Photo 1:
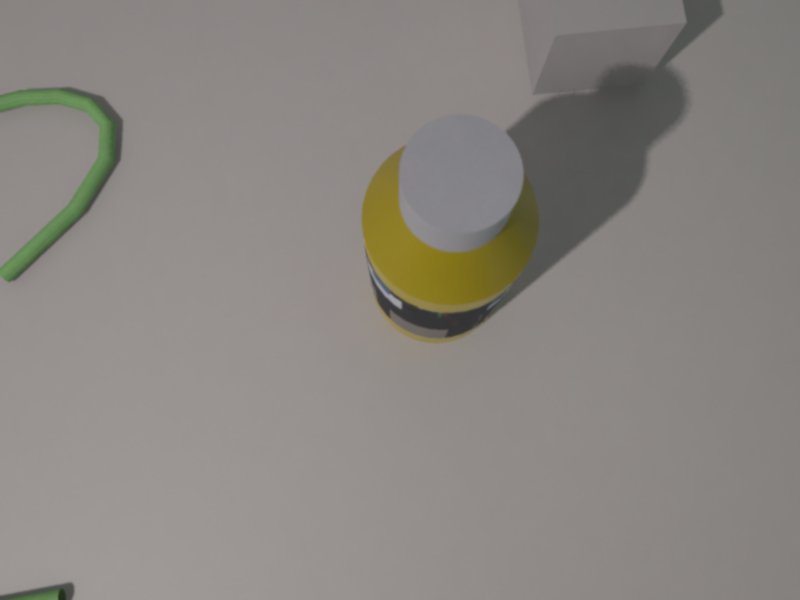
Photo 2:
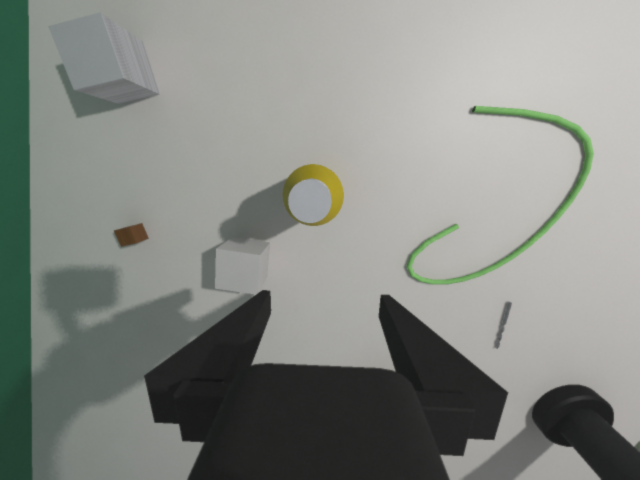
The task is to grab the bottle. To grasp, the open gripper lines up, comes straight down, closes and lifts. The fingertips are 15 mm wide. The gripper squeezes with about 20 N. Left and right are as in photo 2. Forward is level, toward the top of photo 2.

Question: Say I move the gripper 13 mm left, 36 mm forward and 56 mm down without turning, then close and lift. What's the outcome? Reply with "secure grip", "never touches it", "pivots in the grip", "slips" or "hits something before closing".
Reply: slips

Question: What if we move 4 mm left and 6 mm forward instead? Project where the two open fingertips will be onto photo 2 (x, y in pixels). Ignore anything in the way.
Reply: (264, 291) and (373, 295)

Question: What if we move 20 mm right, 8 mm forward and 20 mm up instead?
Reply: (302, 309) and (432, 313)
